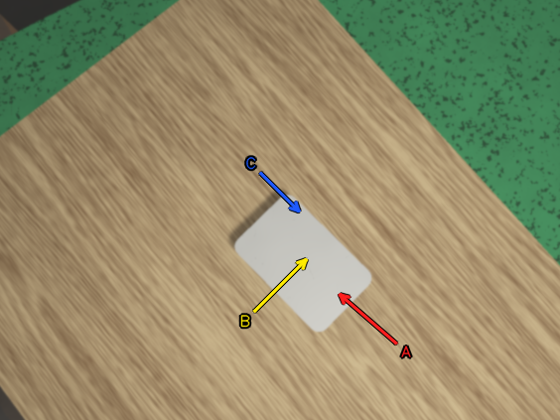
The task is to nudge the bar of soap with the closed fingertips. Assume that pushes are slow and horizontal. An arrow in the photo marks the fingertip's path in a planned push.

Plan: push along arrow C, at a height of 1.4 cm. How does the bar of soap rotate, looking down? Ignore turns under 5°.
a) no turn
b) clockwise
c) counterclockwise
b
